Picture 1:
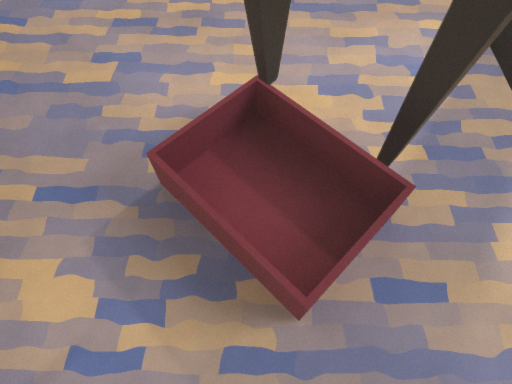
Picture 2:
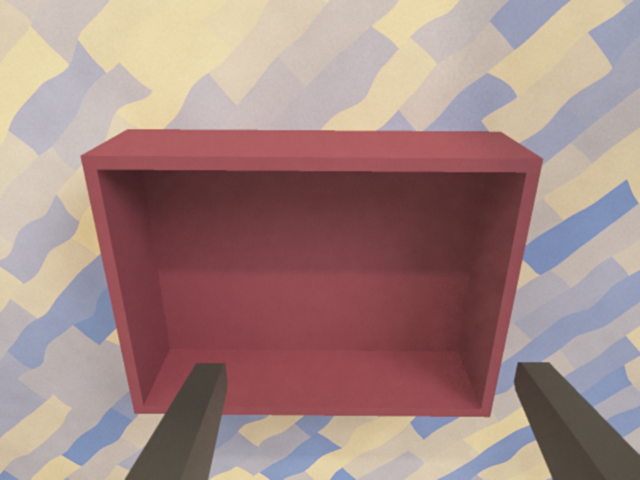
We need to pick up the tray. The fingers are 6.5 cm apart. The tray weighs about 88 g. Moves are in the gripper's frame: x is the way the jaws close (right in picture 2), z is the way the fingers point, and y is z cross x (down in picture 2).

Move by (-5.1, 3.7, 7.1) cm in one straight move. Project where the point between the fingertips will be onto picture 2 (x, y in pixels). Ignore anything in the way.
(222, 324)

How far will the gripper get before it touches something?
About 7.1 cm
